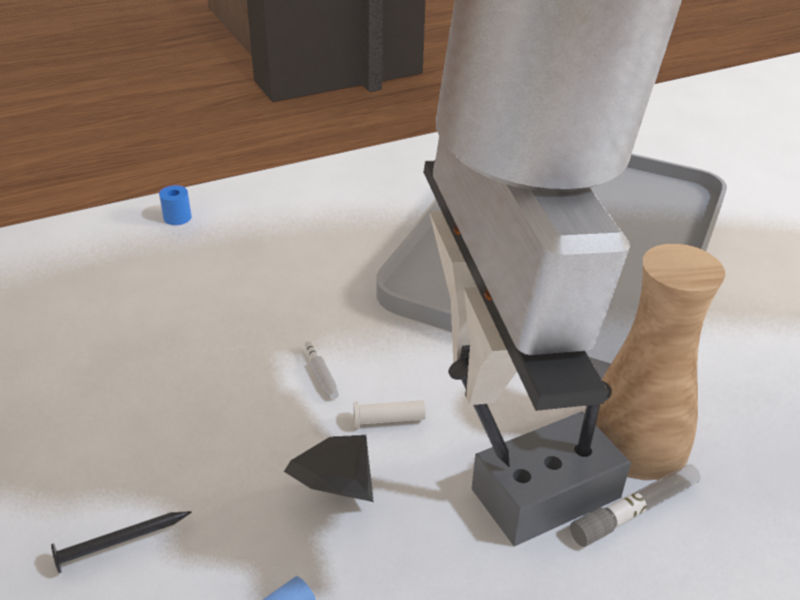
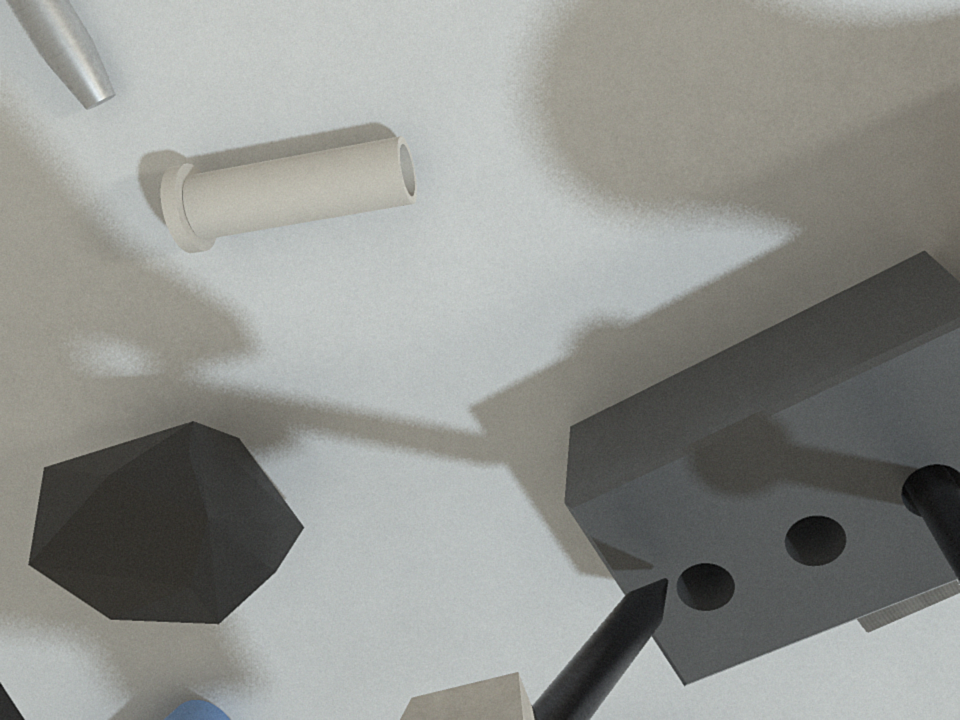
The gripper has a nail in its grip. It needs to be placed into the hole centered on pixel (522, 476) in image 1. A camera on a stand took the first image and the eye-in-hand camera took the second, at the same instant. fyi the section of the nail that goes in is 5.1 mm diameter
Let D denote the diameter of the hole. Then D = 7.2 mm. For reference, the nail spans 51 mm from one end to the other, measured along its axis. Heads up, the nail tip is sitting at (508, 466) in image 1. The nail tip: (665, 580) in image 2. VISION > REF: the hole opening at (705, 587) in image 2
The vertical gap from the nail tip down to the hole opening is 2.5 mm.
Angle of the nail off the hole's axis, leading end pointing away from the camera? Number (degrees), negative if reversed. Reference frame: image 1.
-1

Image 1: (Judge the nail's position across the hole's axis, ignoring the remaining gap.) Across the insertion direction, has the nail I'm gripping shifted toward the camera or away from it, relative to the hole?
It has shifted away from the camera.

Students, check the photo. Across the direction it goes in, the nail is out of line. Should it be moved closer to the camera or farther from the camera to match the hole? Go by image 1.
Closer

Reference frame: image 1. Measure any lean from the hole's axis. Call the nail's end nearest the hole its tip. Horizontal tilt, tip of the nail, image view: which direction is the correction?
Left

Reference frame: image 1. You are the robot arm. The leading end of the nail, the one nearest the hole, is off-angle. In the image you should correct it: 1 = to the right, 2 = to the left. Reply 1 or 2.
2

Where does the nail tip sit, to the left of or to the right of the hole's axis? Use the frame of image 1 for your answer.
left

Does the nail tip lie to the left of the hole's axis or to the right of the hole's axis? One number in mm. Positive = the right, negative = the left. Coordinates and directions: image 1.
-5.5

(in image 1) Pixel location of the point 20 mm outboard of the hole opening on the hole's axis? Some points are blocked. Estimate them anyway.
(527, 440)

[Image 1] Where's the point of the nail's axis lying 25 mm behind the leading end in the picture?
(487, 419)

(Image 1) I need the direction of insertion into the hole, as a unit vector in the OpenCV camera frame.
[-0.02, 0.78, 0.62]

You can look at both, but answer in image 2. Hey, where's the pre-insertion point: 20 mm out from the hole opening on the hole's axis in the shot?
(723, 698)

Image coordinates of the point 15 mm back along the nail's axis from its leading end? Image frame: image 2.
(617, 641)

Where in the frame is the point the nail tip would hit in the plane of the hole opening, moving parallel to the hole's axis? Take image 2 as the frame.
(664, 569)

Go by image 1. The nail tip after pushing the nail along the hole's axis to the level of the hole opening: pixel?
(508, 470)

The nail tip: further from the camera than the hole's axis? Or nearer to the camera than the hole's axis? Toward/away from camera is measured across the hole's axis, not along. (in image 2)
nearer

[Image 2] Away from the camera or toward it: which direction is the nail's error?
Toward the camera.

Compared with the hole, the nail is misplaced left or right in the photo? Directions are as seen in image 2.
Left

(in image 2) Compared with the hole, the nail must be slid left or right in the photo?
Right
